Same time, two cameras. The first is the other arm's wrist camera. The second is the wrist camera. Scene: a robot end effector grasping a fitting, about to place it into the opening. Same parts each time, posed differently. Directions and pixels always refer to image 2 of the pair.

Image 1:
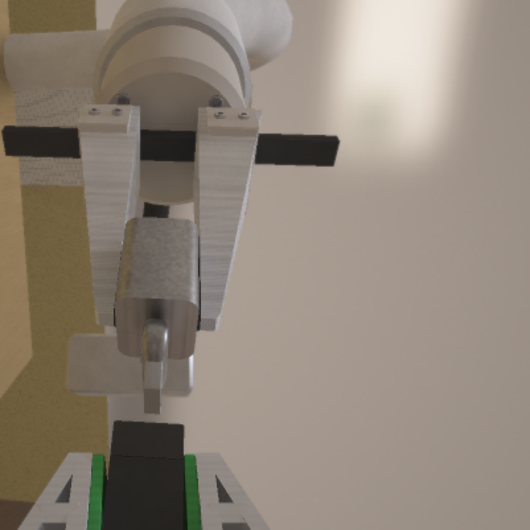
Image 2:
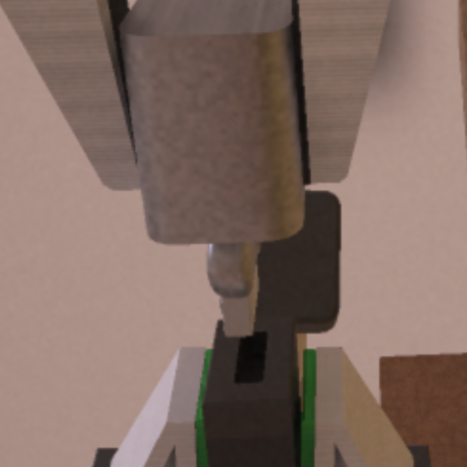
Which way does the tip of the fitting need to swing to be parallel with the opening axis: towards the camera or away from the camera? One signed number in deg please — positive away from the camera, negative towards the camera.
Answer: 0

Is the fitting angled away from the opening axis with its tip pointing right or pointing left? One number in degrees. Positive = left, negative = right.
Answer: 0

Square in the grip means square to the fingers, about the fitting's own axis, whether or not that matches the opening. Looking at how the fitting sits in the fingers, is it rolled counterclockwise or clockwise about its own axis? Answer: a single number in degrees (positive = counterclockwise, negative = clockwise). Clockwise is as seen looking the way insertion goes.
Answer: 0
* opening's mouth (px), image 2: (251, 356)
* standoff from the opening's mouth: 12 mm

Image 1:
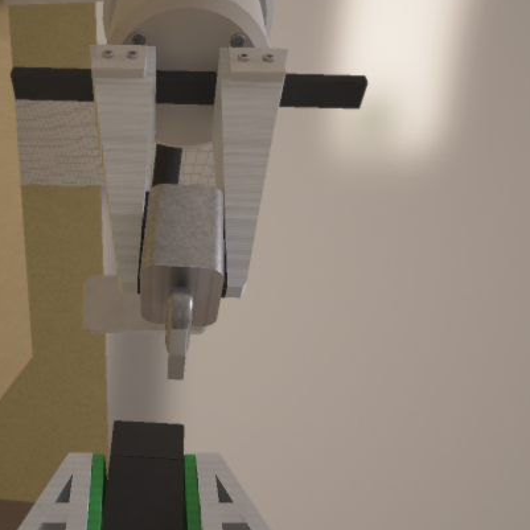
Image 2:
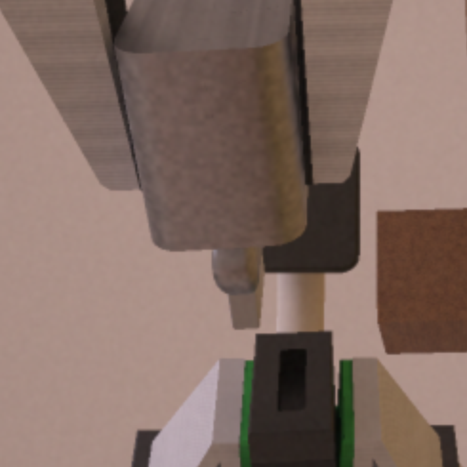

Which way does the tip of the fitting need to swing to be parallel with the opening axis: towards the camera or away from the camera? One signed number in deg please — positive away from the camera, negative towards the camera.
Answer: 4

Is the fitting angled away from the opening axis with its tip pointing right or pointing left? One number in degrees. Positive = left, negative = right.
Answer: -1

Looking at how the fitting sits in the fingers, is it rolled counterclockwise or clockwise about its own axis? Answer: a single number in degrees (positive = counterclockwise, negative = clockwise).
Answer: 0
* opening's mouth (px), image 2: (292, 378)
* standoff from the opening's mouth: 18 mm

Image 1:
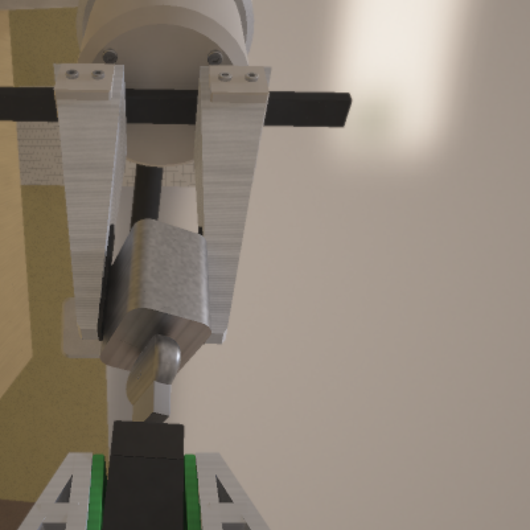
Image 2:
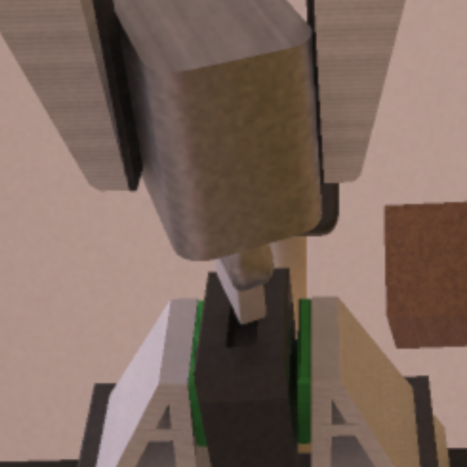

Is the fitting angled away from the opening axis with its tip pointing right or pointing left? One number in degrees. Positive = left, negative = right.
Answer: 1

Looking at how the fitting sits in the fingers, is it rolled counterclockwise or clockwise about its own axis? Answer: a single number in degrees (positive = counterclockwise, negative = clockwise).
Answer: 22
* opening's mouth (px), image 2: (243, 315)
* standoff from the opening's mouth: 4 mm

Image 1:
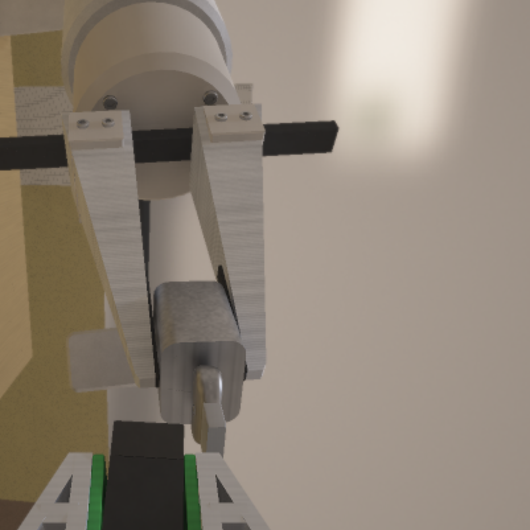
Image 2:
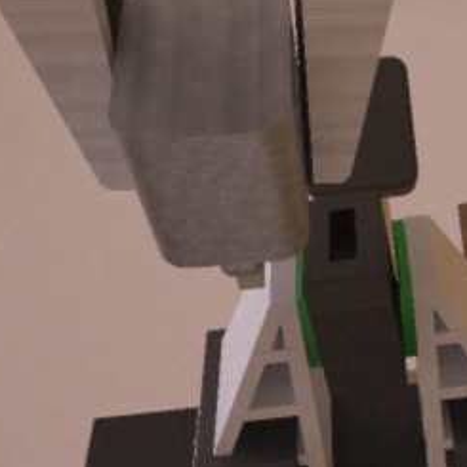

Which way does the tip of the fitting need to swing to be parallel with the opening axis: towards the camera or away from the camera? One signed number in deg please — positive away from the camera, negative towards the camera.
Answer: -20

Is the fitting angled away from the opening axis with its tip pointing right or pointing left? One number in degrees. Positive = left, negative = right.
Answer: 3

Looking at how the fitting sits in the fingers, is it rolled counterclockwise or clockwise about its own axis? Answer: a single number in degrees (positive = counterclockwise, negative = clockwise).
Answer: 2
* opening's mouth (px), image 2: (342, 233)
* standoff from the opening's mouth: 2 mm
